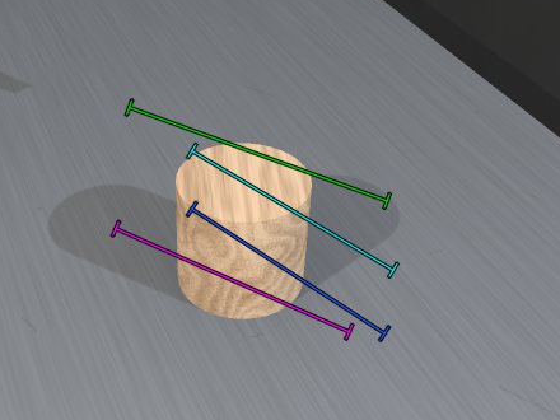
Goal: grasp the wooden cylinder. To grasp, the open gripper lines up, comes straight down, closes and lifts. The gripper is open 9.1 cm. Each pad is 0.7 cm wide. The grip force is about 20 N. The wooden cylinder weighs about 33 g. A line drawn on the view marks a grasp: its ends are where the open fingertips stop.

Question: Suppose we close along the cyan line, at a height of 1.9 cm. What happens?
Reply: It slips out as the fingers close.
